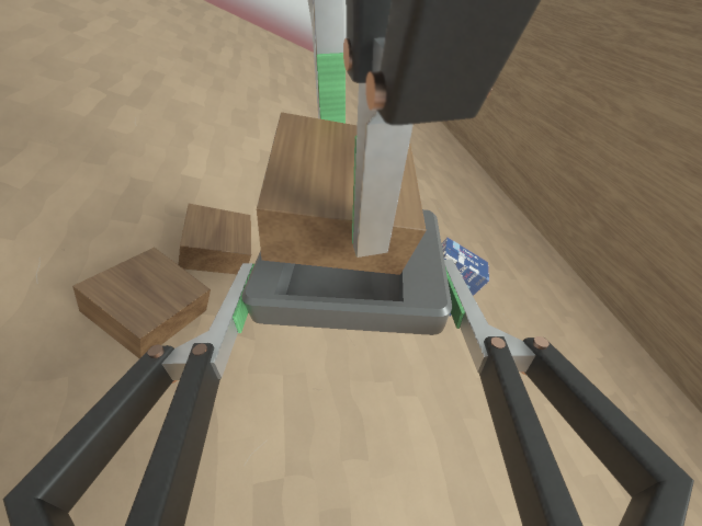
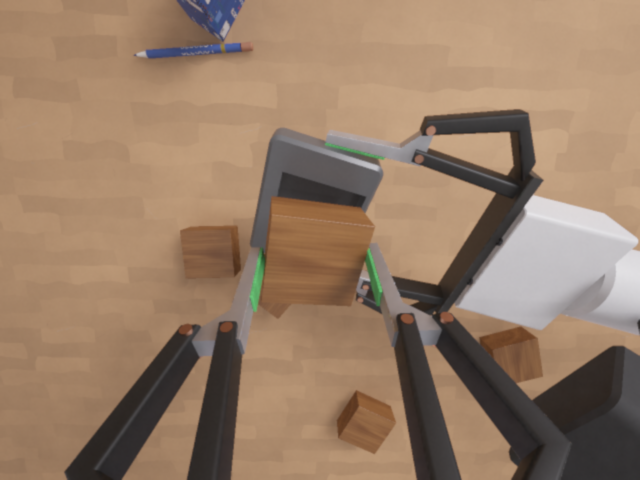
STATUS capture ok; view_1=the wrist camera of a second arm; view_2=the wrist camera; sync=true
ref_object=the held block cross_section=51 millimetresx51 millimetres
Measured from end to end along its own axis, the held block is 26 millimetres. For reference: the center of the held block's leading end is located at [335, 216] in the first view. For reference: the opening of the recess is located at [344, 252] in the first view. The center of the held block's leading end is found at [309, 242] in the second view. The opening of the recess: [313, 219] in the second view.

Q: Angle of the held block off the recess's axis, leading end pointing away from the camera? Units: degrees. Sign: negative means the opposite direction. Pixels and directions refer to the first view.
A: 10
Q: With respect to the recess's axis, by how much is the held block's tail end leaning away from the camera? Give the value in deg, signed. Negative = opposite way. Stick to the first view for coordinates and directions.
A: -10
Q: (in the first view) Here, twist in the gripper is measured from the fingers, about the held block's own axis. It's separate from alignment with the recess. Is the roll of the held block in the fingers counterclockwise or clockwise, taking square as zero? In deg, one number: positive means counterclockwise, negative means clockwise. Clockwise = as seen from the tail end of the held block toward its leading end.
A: -12
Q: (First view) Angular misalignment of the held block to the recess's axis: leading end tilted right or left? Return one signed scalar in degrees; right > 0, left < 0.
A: -11
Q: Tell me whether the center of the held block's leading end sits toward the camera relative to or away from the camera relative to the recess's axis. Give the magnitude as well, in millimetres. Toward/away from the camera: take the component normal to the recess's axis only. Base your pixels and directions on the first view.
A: away, 0.7 mm
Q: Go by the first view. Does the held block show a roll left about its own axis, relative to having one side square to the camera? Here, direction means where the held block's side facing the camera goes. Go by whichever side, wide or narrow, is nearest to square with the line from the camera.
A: no
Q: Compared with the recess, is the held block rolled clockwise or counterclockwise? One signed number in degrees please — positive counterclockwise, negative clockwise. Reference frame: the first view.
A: 6
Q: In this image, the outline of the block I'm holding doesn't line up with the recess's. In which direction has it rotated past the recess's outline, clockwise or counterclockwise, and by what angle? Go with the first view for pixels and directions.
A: Counterclockwise, 6°.
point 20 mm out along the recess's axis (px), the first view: [342, 217]
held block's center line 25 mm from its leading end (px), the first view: [345, 167]
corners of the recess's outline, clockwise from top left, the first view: [300, 215], [400, 218], [403, 301], [274, 294]
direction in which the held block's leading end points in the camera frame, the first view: [-0.18, 0.56, 0.81]
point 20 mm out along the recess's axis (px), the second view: [311, 238]
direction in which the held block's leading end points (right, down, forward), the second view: [-0.16, -0.46, 0.87]
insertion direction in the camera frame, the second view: [0.03, -0.61, 0.79]
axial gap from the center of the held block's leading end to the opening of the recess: 20.2 mm
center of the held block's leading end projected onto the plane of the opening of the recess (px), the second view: [311, 223]
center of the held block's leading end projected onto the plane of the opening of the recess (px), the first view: [338, 251]
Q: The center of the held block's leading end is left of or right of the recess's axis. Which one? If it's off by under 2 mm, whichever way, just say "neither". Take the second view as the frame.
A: neither
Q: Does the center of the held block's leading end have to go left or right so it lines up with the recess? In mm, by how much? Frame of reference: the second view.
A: right, 0.8 mm
